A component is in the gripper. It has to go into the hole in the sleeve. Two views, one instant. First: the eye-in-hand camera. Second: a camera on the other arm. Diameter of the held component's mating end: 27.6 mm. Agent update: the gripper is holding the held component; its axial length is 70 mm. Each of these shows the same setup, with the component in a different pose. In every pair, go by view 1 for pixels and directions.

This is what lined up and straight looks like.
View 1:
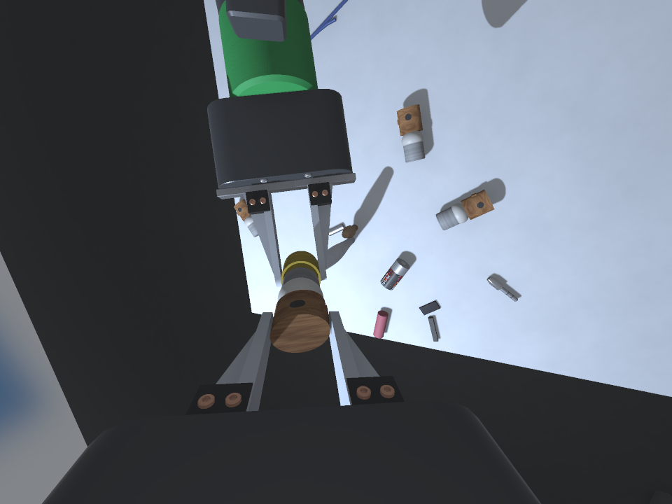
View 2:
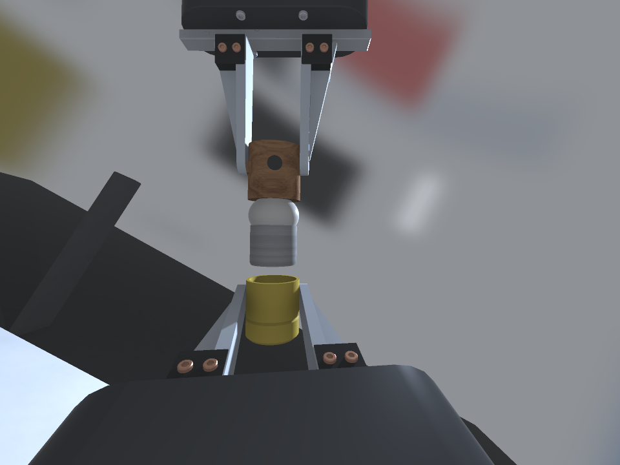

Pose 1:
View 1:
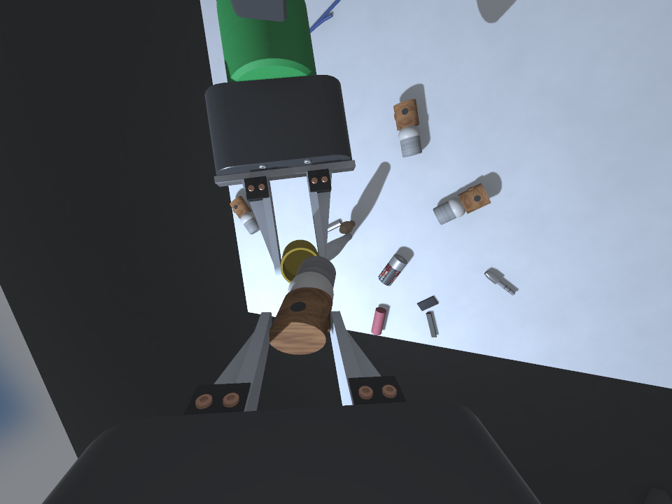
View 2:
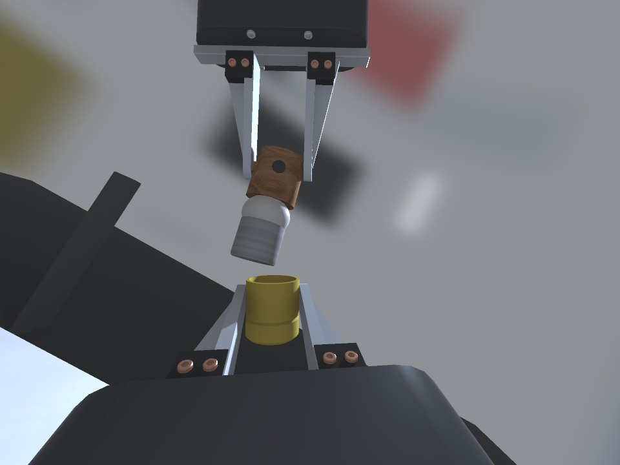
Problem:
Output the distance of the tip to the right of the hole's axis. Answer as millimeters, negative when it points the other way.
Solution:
12.1
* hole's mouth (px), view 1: [300, 267]
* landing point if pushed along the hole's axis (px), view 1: [316, 267]

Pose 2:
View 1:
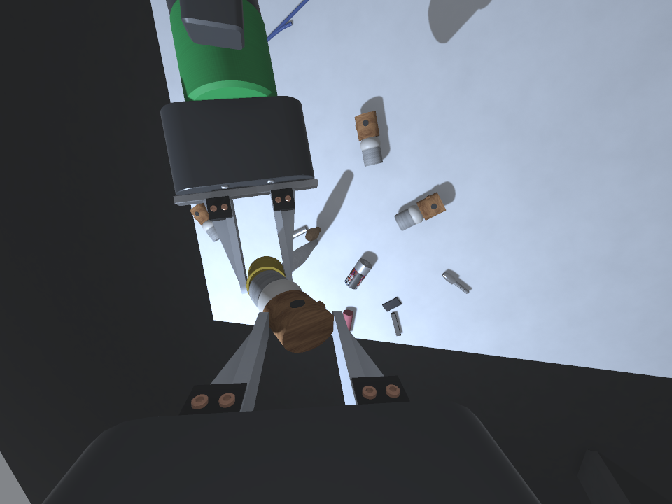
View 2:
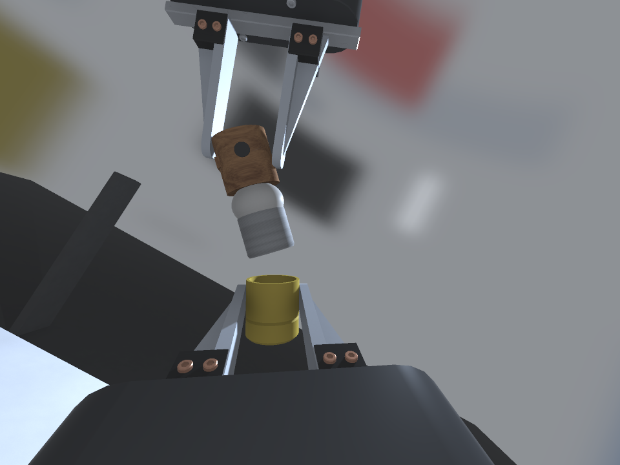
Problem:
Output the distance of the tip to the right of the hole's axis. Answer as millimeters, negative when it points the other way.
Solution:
0.3
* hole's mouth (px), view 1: [267, 285]
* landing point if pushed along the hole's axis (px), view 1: [267, 280]
